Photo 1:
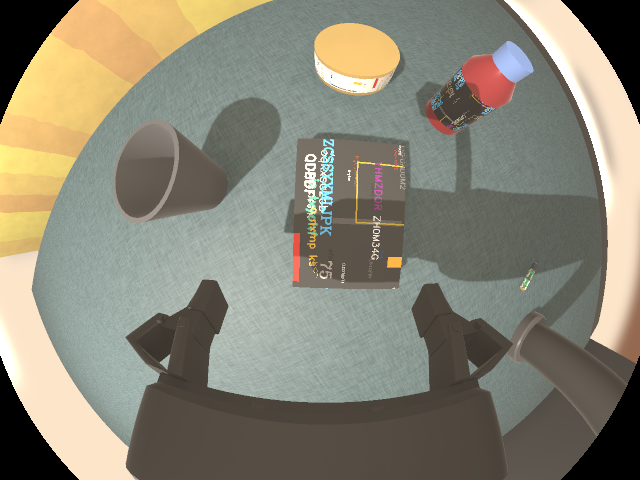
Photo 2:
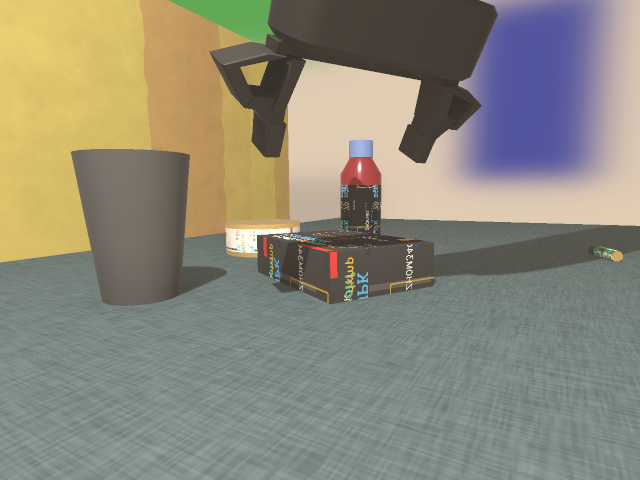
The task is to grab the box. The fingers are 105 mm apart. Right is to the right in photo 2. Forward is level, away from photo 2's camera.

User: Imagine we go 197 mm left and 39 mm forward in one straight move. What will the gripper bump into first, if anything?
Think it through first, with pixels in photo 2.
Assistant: Path of the gripper's tip: (346, 153) to (78, 160)
Height above the table: 94 mm to 94 mm
After 61 mm, a finger hits the cup at (160, 151).
Answer: The cup
